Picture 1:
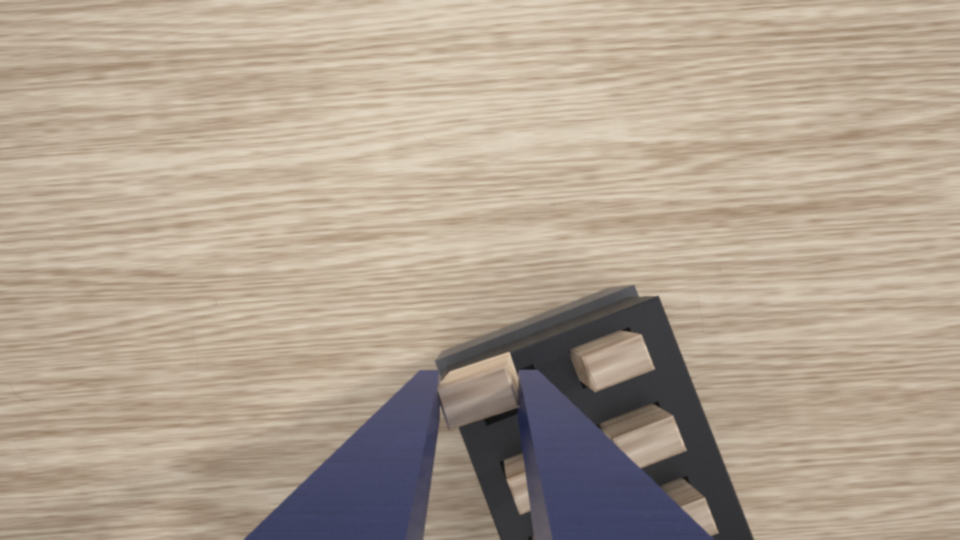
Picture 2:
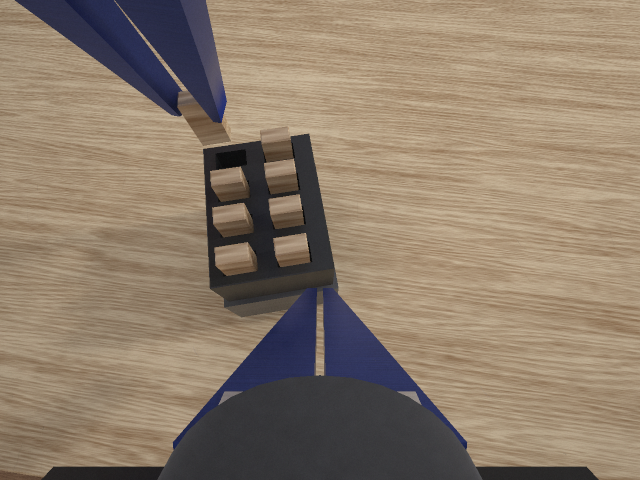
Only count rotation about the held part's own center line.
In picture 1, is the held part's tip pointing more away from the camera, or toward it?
away

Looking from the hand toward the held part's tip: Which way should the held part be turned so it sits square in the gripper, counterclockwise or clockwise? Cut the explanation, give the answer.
clockwise
